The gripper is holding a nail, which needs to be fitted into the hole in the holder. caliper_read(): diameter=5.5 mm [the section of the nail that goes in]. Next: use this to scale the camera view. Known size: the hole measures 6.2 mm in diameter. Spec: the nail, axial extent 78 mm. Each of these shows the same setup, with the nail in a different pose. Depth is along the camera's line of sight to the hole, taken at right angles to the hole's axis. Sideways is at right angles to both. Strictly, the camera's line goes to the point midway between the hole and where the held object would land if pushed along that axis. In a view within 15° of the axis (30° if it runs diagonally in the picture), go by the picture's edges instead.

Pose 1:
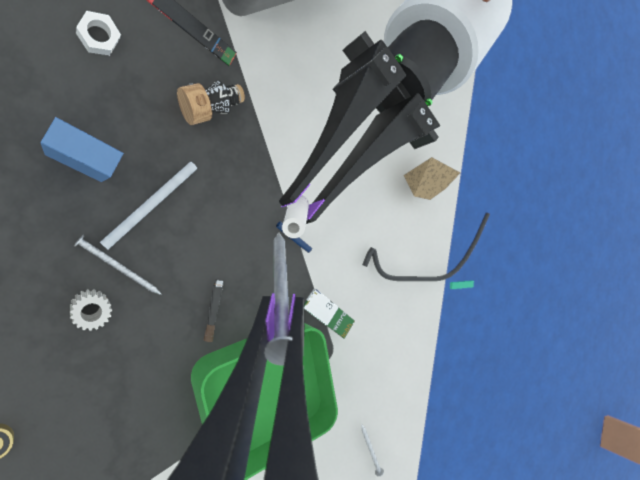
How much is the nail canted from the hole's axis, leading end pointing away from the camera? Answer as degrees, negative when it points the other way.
0
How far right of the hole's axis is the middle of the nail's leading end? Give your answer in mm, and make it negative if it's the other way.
-6.5
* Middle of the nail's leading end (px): (278, 233)

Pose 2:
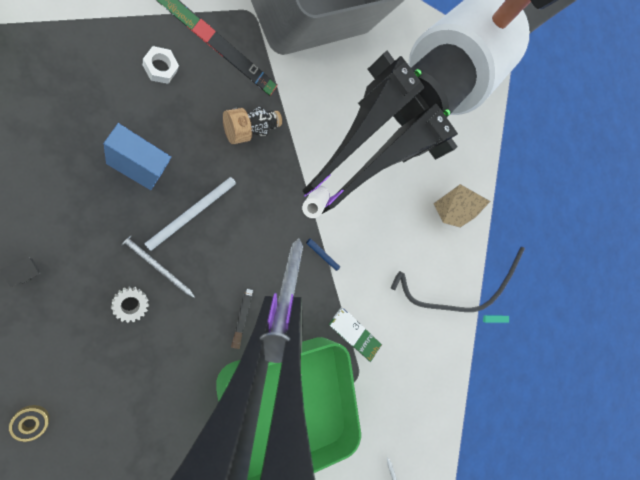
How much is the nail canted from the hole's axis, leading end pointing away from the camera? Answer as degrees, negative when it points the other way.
-3
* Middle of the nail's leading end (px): (298, 239)

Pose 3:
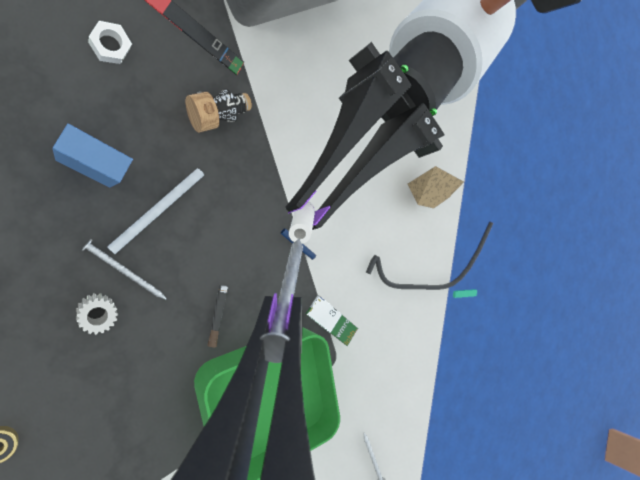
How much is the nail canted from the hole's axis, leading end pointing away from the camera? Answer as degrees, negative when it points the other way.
0
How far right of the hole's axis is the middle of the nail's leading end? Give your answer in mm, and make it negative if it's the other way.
0.0
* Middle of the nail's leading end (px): (298, 239)

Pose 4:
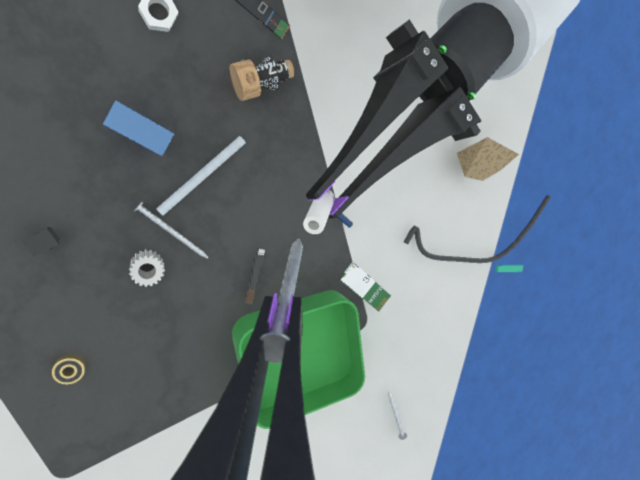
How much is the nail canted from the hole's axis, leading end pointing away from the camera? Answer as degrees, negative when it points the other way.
+11
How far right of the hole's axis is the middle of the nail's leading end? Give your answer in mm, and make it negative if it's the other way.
-4.2
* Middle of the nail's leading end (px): (298, 239)

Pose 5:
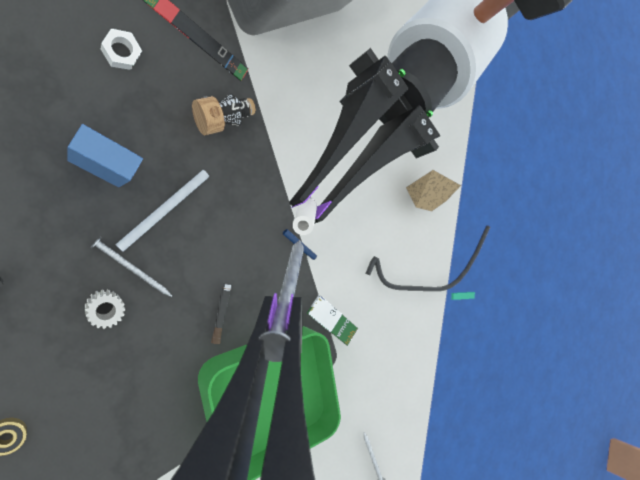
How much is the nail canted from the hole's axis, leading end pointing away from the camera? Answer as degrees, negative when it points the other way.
0
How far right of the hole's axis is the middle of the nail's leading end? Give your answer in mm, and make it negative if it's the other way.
0.0
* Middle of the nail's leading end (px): (299, 240)
